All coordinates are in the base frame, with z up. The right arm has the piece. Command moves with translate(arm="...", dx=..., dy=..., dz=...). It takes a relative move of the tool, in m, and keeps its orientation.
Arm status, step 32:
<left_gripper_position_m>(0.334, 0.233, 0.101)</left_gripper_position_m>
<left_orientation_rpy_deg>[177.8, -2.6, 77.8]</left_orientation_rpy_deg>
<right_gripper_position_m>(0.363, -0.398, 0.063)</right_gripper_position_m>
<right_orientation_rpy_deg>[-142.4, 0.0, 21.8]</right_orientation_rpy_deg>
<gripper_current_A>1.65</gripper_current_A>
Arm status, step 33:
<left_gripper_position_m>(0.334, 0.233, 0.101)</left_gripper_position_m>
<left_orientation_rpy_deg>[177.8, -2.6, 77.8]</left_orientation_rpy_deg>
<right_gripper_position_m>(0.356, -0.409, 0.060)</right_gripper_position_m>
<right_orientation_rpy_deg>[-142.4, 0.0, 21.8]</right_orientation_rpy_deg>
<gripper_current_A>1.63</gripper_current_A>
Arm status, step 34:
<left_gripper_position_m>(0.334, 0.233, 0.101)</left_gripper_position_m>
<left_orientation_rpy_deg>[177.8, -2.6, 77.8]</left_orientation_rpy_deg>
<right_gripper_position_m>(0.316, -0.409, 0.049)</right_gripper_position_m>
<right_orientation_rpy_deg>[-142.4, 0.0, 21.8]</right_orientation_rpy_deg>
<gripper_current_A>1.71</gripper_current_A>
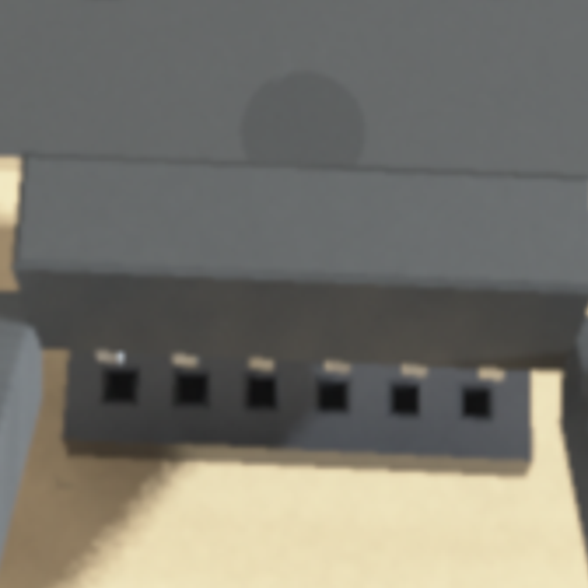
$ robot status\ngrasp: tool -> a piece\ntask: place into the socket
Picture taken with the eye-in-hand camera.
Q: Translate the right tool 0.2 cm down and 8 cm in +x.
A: translate(arm="right", dx=0.080, dy=0.000, dz=-0.002)
